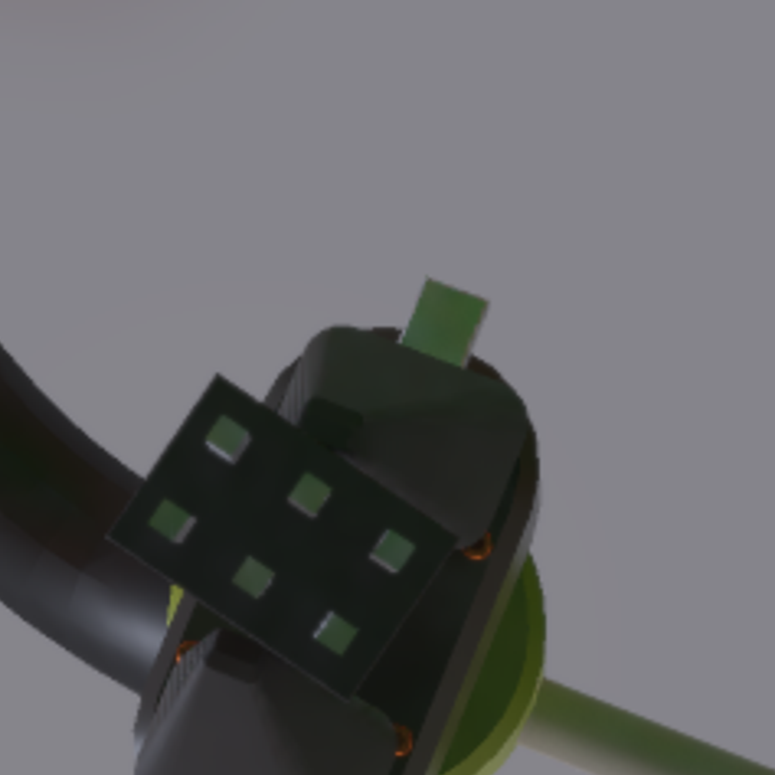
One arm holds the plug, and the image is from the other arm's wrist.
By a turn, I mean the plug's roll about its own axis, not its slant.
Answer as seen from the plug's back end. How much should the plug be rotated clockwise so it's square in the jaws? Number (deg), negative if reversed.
12.2

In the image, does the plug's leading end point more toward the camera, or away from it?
toward
